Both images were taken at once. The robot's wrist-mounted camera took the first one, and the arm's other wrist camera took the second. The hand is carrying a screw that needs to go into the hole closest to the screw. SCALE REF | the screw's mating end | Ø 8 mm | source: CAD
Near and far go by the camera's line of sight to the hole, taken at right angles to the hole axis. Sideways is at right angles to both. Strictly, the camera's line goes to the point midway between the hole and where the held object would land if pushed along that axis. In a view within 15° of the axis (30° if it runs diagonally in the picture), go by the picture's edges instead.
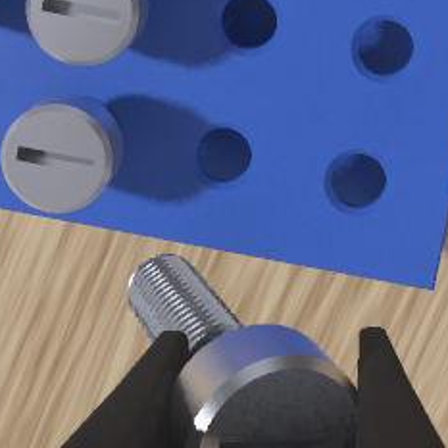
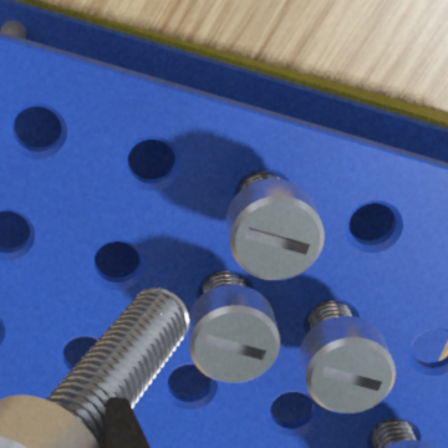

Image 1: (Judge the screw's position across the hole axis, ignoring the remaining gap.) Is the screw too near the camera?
No
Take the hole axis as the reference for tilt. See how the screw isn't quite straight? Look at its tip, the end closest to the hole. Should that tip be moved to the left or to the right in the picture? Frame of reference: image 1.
Right
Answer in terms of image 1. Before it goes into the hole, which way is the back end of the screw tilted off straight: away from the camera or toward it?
The back end is tilted 11.7° toward the camera.
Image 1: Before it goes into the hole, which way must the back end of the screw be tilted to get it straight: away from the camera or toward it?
The back end must be tilted 11.7° away from the camera.
